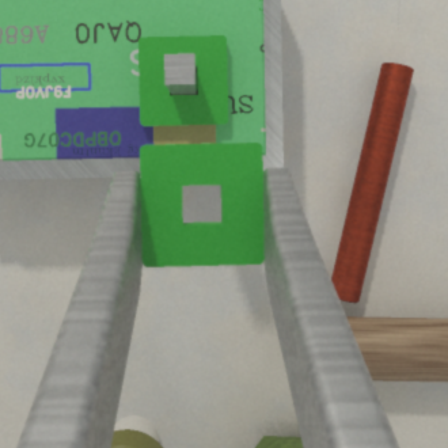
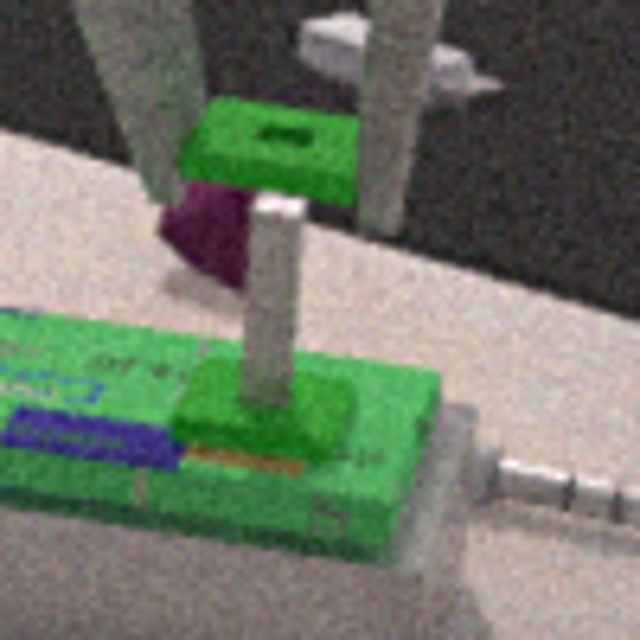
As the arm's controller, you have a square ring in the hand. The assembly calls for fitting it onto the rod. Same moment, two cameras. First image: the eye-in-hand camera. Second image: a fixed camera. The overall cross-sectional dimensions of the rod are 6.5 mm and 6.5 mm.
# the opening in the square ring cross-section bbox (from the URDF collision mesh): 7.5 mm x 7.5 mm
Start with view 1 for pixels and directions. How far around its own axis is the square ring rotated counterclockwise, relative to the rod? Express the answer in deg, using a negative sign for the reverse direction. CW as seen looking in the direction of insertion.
0
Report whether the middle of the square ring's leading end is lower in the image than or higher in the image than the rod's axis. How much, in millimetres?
lower, 27 mm
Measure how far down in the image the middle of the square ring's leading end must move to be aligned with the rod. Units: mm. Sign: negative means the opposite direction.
-27
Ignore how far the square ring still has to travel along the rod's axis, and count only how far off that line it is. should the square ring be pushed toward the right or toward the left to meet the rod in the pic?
toward the left
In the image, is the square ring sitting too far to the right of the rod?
Yes
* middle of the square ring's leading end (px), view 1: [201, 202]
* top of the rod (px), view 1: [179, 69]
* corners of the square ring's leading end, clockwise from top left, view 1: [140, 144], [260, 142], [261, 260], [143, 263]
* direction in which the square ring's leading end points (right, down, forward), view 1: [-0.03, -0.04, 1.00]
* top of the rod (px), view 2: [280, 204]
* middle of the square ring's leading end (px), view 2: [281, 164]
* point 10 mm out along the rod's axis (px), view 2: [285, 137]
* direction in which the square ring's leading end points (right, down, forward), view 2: [-0.08, 0.95, 0.29]
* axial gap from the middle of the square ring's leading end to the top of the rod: 15 mm
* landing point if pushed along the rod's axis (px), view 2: [273, 273]
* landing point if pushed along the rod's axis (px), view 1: [201, 195]
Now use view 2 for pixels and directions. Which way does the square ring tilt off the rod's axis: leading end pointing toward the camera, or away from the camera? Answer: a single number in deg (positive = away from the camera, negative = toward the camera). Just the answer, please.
0
